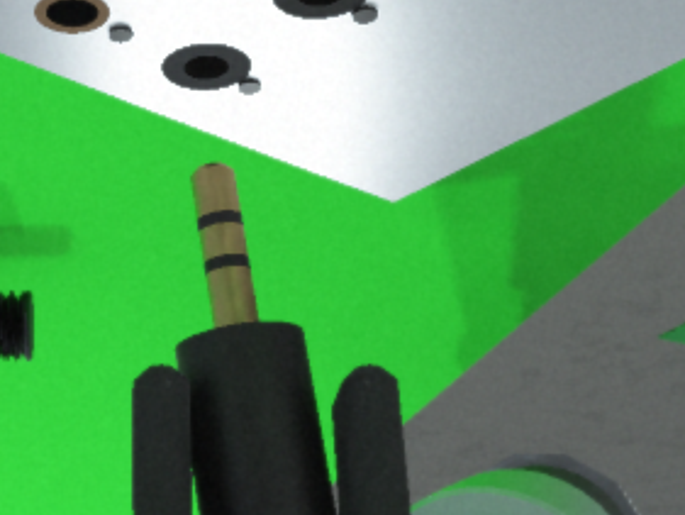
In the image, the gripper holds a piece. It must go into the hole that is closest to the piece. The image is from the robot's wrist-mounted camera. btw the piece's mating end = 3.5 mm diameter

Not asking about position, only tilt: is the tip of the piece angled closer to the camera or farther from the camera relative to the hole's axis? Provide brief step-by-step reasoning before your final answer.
If it were straight, the piece would be seen about 62° from end-on
It's seen about 69° from end-on
Its rear end leans 69 - 62 = 7° farther from the camera, so its tip points closer to the camera
Final answer: closer
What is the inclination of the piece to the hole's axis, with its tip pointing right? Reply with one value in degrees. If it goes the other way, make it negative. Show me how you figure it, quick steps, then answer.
Tip at [211, 168]
20 mm back along its center line: [252, 420]
If it were straight, that would be at [220, 414]
The difference has a component of 32.2 px right
At about 13.83 px/mm, that's 32.2 / 13.83 = 2.3 mm
Its rear end leans asin(2.3 / 20) = 7° that way, so its tip points left
Final answer: -7
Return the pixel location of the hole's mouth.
[206, 67]
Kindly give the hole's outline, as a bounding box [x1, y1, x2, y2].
[183, 55, 229, 78]
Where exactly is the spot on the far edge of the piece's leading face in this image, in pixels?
[211, 174]
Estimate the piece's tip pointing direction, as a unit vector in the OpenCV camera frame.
[-0.12, -0.91, 0.40]
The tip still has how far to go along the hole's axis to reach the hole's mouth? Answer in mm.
9.3 mm
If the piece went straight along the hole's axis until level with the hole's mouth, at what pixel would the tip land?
[207, 67]
